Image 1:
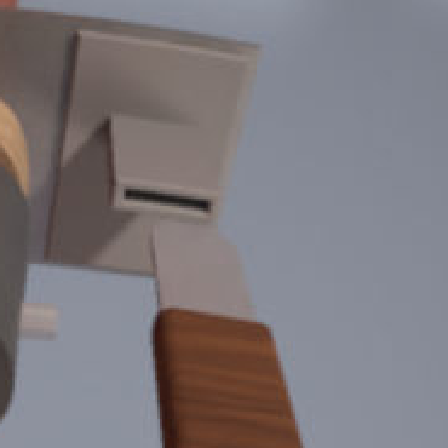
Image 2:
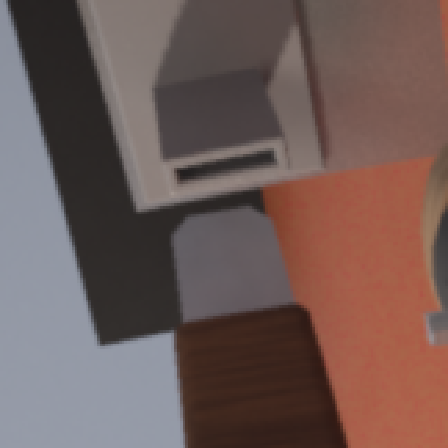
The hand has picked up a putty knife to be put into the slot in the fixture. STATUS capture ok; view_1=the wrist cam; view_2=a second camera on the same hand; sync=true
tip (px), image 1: (189, 226)
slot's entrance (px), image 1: (165, 201)
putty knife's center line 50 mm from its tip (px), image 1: (213, 344)
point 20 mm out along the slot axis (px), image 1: (172, 238)
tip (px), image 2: (218, 213)
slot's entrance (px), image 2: (227, 165)
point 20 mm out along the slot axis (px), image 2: (237, 205)
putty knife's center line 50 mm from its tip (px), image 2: (245, 346)
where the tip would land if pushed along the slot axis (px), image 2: (211, 178)
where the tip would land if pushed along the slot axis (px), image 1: (183, 195)

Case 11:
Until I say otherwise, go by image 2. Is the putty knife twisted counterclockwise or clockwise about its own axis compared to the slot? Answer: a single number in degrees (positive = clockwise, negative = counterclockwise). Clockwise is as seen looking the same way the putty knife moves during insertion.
2

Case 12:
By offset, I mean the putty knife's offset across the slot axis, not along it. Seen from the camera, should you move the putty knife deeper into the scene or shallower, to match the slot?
Shallower

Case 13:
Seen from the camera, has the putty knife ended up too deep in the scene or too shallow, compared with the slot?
Too deep

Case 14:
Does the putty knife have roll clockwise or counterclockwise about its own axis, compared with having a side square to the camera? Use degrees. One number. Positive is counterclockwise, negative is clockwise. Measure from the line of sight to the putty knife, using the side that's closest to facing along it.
-1

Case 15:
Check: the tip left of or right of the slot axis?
left

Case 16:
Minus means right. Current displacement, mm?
3.9 mm
